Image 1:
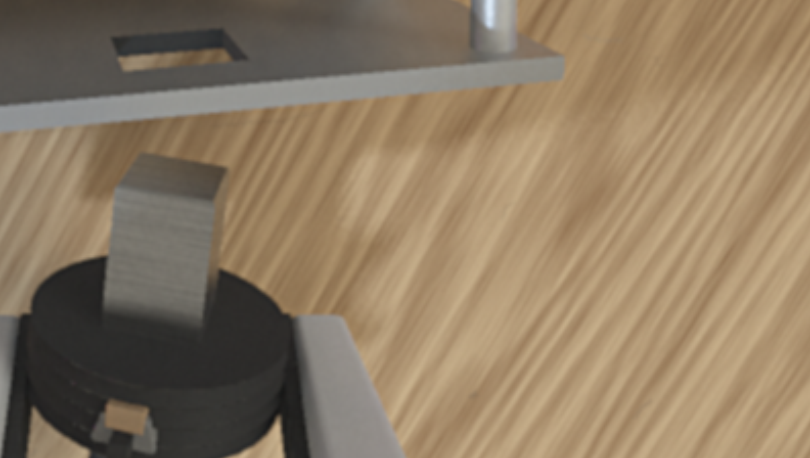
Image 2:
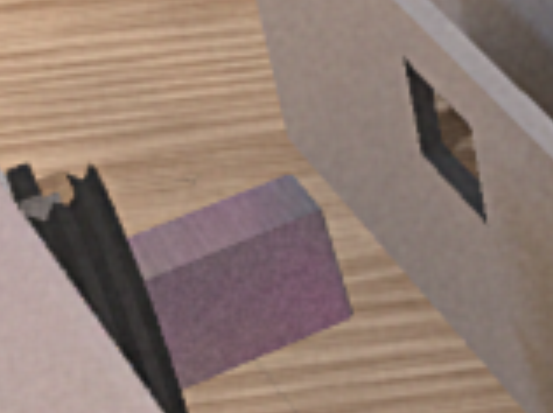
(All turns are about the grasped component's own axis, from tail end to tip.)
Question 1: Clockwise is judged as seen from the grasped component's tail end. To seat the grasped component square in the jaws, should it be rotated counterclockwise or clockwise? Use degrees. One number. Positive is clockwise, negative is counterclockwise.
13
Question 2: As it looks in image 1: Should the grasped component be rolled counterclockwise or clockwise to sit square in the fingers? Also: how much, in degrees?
13° counterclockwise
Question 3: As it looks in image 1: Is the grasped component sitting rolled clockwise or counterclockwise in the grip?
Clockwise
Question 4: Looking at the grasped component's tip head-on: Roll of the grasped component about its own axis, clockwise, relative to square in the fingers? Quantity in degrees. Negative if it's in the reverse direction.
13
